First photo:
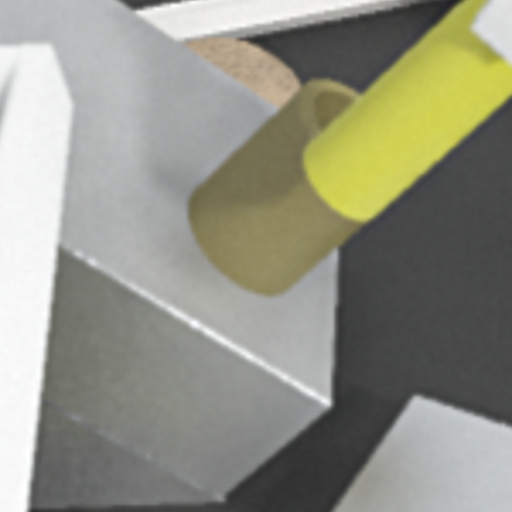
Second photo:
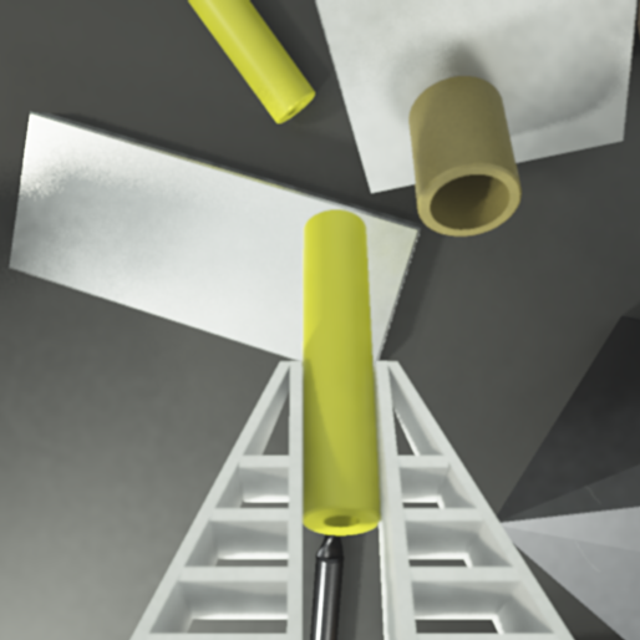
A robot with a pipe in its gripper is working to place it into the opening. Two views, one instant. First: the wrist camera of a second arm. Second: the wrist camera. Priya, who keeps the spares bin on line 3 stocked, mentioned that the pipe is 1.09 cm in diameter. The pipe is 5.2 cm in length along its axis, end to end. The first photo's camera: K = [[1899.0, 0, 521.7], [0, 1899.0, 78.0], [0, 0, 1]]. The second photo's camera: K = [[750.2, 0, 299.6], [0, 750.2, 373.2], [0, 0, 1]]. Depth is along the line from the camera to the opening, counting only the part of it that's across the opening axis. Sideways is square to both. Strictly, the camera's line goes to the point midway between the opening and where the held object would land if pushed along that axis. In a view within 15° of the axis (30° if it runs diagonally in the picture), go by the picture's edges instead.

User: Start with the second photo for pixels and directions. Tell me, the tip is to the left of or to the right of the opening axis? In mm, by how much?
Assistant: 23.4 mm left

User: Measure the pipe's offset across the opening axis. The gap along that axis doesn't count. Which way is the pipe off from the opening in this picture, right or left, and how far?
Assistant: Left, 23.4 mm

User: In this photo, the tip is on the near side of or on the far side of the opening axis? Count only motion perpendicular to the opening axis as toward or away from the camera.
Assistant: Near side

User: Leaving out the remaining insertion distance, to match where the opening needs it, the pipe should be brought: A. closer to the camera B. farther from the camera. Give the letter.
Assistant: B

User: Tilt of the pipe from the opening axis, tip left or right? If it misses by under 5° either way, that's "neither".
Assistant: neither
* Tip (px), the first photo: [341, 180]
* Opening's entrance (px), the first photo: [356, 134]
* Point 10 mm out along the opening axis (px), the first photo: [409, 86]
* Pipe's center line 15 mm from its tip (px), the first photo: [429, 100]
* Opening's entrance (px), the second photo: [469, 203]
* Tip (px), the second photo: [334, 231]
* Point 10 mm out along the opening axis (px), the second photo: [476, 246]
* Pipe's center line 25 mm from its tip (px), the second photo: [337, 355]
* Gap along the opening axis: 7.7 mm
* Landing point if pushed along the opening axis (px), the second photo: [333, 198]
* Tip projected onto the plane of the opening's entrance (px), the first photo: [297, 220]
